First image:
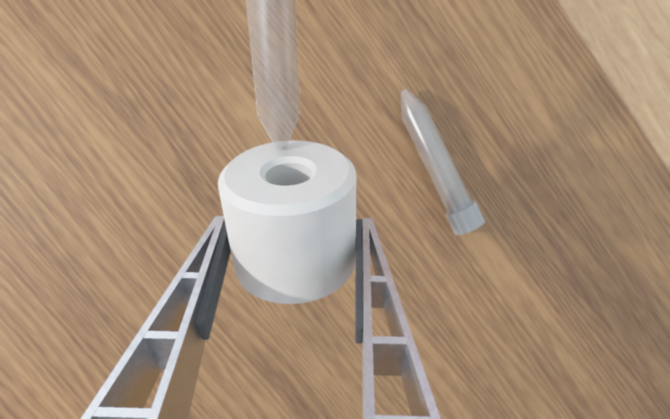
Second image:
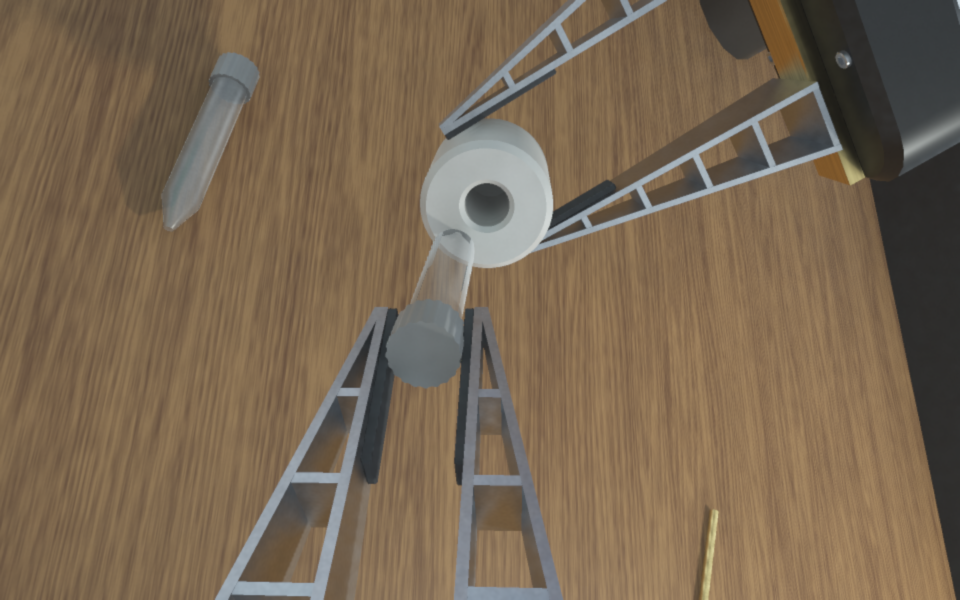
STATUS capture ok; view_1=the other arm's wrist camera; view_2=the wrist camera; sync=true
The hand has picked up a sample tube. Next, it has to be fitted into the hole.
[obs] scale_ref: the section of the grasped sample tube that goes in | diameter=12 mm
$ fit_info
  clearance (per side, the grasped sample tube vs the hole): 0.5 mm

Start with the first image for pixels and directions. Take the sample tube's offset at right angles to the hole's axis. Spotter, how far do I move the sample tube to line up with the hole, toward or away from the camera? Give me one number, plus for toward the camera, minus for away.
+12 mm
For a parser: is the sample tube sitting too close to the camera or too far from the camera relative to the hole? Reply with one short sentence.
It is too far from the camera.
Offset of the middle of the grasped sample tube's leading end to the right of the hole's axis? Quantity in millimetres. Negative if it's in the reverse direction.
-1
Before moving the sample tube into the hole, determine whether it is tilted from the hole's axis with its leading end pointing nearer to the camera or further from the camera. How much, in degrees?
0°
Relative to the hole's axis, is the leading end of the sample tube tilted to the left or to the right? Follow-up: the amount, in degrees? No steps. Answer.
1° left
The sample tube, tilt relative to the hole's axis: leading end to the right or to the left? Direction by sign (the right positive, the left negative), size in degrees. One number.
-1
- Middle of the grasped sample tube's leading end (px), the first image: (281, 147)
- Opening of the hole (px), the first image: (288, 170)
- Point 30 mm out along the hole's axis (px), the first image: (278, 62)
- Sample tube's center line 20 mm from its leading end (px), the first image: (276, 82)
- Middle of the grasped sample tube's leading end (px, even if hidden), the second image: (457, 236)
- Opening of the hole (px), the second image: (486, 206)
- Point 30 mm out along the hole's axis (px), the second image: (482, 244)
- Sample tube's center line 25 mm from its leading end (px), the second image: (447, 269)
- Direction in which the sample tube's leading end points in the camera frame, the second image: [0.06, -0.41, 0.91]
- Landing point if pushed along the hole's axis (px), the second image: (457, 236)
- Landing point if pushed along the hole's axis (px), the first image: (281, 149)
